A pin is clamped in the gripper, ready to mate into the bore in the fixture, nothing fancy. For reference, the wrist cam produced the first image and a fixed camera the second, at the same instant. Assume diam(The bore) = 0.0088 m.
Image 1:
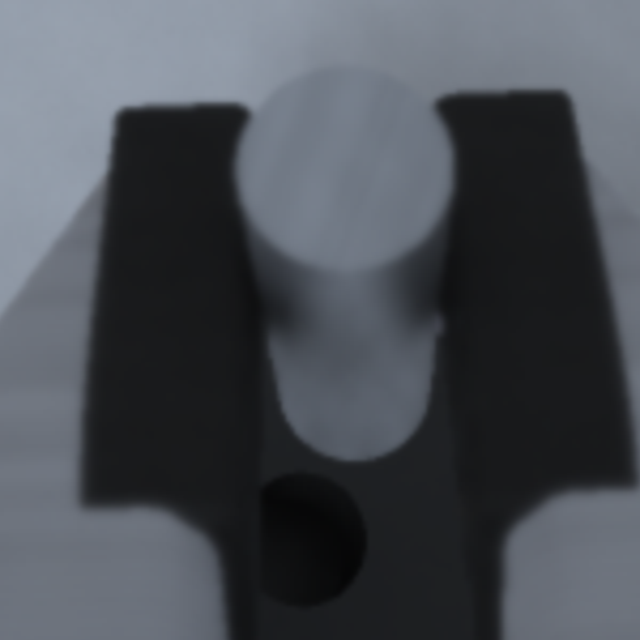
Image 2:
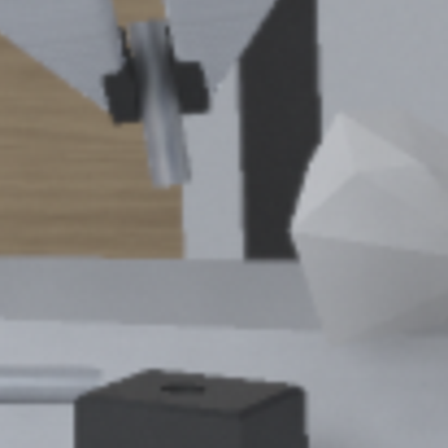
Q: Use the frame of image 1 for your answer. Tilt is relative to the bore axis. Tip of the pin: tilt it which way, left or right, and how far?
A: 7.7° to the left

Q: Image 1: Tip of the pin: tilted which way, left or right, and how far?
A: 7.7° to the right

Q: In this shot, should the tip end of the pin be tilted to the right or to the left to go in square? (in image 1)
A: It should be tilted to the left.

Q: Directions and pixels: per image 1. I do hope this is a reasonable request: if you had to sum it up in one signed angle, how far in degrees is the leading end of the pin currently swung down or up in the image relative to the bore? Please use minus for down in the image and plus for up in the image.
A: -2.7°

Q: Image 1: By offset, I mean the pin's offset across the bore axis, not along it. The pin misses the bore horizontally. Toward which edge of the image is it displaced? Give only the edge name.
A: left

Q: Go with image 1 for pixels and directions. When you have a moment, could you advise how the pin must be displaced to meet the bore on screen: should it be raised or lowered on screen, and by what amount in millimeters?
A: Lowered, 3.1 mm

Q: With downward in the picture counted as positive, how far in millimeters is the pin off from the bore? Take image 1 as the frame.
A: -3.1 mm
